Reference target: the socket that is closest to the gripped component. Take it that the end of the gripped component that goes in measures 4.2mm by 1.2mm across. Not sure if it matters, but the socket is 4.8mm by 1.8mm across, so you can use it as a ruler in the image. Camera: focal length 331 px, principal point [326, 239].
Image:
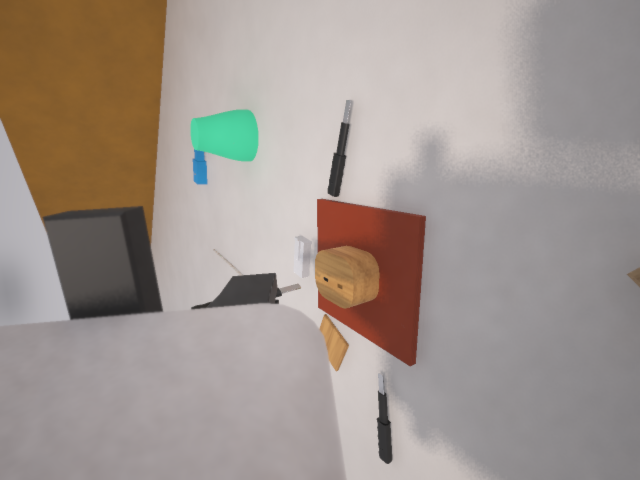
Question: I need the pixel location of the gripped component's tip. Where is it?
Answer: [299, 286]
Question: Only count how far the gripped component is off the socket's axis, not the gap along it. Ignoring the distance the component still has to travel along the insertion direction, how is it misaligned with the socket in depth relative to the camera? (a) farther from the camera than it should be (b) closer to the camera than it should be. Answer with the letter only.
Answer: b
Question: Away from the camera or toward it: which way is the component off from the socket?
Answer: toward
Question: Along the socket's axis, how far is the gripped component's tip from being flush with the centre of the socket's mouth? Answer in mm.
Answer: 18.9 mm
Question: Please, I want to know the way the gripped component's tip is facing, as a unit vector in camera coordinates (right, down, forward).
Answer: [0.85, -0.17, 0.49]
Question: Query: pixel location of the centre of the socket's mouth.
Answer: [325, 279]
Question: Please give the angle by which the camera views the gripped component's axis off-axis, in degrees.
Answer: 67°
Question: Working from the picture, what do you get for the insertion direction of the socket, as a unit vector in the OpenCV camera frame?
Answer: [0.82, -0.14, 0.56]
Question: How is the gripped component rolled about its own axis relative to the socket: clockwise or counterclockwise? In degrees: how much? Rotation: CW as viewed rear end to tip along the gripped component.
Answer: Hard to tell from this view: somewhere between 62° clockwise and 1° clockwise. A closer look or another angle would help.
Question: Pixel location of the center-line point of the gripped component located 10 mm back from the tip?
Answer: [283, 290]
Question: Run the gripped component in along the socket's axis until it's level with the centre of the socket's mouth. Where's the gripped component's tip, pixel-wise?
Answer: [327, 279]
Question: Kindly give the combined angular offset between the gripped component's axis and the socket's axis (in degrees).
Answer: 5°
